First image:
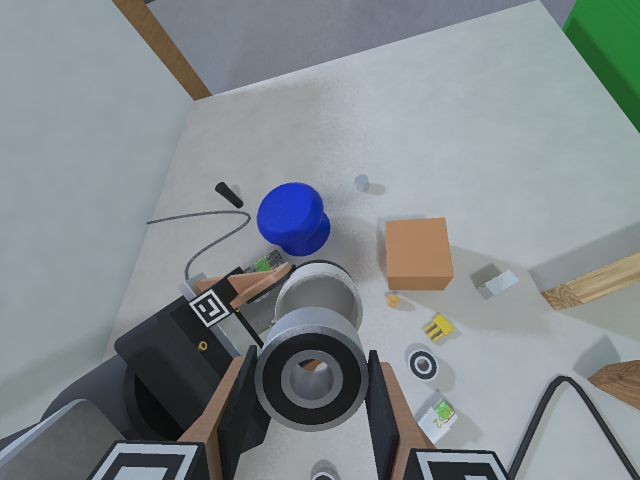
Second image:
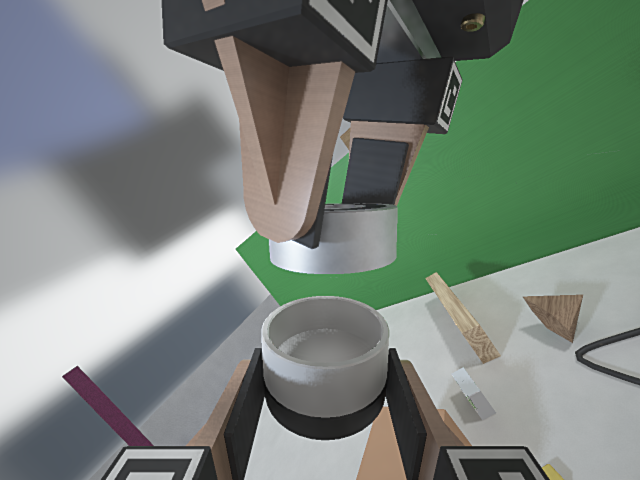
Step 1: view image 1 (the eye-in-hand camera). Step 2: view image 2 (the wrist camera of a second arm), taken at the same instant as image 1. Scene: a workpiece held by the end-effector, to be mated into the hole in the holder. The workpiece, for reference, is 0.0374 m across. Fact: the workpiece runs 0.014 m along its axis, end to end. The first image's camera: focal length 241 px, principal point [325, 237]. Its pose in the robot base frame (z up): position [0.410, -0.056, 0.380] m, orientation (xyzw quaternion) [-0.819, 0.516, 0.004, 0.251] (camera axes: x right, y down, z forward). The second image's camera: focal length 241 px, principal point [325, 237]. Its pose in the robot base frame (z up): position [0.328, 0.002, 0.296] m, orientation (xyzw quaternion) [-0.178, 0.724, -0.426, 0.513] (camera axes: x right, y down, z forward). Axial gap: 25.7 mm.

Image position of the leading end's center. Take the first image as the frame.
[313, 353]
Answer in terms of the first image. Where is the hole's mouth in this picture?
[319, 313]
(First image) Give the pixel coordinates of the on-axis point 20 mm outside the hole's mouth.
[319, 335]
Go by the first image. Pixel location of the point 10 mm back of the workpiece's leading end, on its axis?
[312, 371]
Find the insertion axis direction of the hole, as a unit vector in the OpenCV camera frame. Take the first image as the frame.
[-0.02, -0.13, 0.99]
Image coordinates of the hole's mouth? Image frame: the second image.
[325, 322]
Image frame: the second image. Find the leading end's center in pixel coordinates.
[332, 253]
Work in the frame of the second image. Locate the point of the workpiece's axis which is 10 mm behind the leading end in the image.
[331, 221]
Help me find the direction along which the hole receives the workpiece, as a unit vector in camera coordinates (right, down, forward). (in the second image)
[0.00, 0.98, 0.20]
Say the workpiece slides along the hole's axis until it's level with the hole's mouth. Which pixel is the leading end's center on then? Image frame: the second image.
[332, 329]
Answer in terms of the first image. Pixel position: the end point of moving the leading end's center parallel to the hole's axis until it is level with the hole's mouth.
[314, 321]
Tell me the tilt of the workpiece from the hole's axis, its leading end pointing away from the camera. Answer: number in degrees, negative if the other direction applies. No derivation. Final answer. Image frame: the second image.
-1
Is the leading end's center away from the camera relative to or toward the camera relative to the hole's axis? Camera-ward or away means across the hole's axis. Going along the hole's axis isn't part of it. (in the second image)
Toward
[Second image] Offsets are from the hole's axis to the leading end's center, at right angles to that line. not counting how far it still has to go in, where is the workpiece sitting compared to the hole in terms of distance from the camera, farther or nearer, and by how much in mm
nearer, 4 mm
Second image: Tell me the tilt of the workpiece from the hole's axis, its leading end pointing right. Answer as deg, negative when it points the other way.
+2
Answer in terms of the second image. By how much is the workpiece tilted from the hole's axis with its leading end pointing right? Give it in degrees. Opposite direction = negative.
+2
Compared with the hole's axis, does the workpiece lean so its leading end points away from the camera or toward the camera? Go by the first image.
Away
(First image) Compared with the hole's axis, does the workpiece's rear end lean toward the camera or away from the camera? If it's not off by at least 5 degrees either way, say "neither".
neither
